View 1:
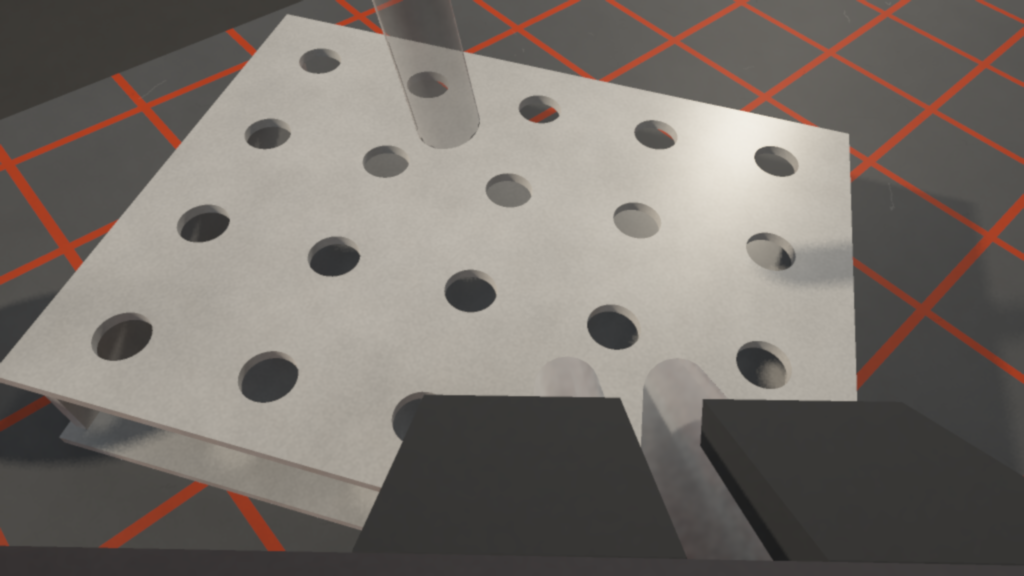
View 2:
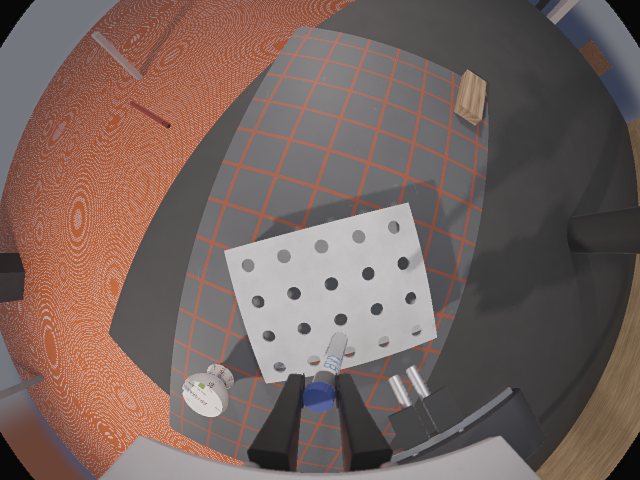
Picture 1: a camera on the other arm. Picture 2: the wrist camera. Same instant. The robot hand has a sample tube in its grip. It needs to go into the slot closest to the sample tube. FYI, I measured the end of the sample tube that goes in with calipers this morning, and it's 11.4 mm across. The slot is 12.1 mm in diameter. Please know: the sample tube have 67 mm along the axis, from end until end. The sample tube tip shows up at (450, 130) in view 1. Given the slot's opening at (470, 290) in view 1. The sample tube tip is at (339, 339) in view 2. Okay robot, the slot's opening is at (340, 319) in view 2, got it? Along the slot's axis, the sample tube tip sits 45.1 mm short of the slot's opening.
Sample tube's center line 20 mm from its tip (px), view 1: (420, 28)
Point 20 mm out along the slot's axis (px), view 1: (471, 233)
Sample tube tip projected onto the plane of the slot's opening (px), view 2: (335, 320)
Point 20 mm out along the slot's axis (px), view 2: (343, 327)
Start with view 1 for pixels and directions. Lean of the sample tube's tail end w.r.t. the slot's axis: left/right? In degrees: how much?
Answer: Left, 13 degrees
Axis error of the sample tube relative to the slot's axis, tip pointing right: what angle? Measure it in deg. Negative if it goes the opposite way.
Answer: 13
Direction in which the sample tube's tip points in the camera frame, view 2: [0.22, -0.02, 0.98]
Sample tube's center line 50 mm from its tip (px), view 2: (325, 380)
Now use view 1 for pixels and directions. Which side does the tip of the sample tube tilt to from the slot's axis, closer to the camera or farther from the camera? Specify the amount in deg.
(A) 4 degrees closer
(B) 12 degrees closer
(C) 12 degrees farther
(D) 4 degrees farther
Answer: A
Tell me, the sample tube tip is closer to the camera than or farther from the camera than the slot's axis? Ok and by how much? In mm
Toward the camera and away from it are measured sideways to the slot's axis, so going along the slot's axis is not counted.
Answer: Farther, 2.4 mm
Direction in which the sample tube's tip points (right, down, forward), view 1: [0.17, 0.63, 0.76]
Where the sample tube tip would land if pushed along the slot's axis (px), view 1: (453, 282)
